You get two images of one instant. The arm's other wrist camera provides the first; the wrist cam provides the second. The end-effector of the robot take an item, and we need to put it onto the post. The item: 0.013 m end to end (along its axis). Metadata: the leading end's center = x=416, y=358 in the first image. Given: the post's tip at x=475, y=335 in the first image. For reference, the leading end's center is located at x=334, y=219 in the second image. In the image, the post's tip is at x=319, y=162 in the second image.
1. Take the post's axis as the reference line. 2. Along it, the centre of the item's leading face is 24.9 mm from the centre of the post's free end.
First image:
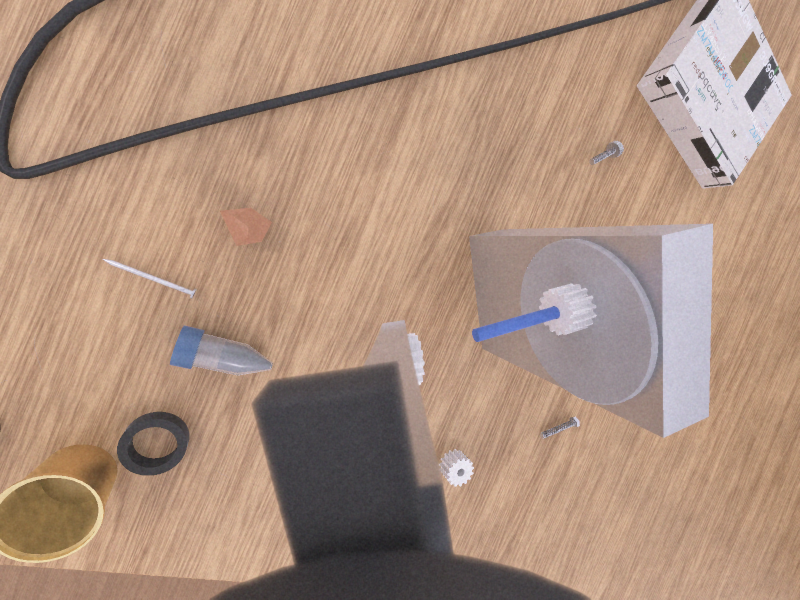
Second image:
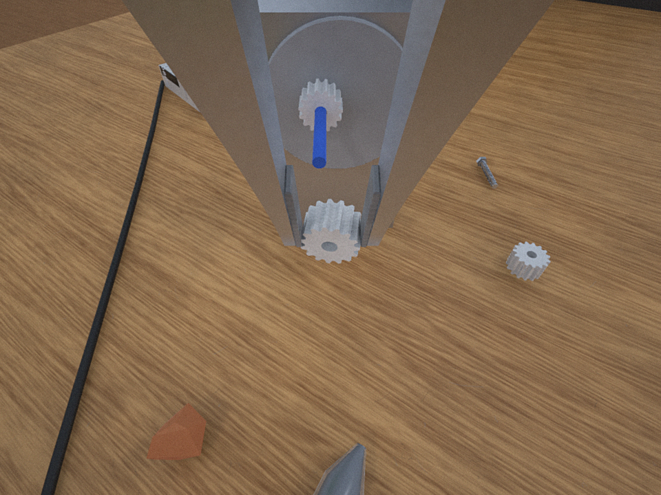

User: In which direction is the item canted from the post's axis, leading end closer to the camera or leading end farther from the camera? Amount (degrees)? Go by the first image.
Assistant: Closer, 3°
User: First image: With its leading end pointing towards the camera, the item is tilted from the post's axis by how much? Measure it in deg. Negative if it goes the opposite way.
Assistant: 3
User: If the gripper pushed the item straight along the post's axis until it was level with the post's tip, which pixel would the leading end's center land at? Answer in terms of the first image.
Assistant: x=467, y=343
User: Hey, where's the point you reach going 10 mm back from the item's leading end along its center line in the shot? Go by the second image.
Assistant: x=330, y=239
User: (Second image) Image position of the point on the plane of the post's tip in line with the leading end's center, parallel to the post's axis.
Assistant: x=333, y=178
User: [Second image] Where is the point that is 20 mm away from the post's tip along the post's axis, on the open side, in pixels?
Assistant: x=318, y=194
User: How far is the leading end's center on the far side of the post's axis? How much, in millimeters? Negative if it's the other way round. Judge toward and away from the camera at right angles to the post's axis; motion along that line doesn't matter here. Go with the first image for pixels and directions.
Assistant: 9.7
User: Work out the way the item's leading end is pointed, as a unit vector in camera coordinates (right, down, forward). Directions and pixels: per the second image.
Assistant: [0.14, -0.80, 0.58]
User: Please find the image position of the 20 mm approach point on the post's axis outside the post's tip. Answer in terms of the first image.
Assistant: x=433, y=347
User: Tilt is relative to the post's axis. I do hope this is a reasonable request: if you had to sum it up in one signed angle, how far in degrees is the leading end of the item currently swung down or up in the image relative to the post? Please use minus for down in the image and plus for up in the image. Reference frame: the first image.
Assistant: -10°
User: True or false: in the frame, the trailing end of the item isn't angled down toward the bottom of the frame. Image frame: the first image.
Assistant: True
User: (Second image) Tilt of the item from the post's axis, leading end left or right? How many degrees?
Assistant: Right, 8°
